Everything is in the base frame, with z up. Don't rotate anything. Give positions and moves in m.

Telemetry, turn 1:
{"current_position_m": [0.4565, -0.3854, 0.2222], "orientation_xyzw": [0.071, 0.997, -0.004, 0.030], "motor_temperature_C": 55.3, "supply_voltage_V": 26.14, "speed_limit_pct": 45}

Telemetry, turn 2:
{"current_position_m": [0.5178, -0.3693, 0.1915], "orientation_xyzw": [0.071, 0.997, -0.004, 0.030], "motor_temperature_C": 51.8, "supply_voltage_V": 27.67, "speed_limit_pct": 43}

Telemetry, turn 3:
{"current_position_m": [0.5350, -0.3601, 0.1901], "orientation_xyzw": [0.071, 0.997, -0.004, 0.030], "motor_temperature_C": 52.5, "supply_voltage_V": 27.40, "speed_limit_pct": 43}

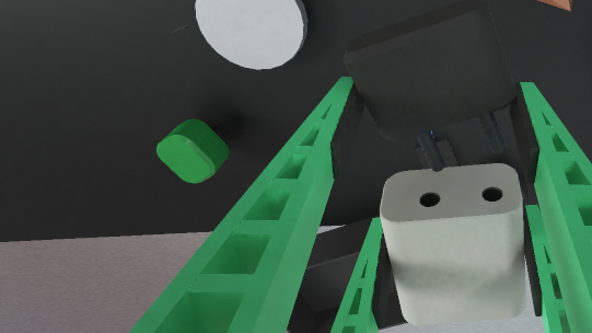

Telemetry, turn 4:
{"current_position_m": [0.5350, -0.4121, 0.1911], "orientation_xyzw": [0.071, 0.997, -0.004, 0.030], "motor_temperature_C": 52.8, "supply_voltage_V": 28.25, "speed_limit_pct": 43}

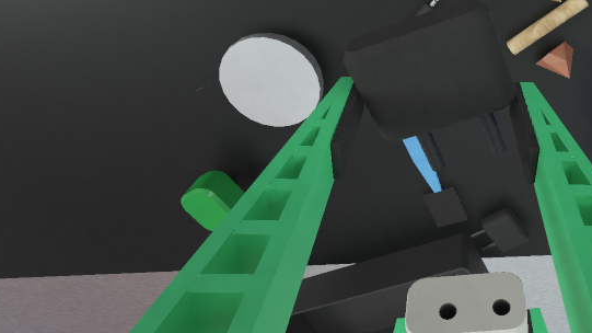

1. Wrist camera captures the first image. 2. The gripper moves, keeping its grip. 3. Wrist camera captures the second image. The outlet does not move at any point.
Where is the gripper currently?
[0.5350, -0.4121, 0.1911]

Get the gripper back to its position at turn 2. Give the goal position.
[0.5178, -0.3693, 0.1915]

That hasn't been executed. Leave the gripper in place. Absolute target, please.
[0.5350, -0.4121, 0.1911]
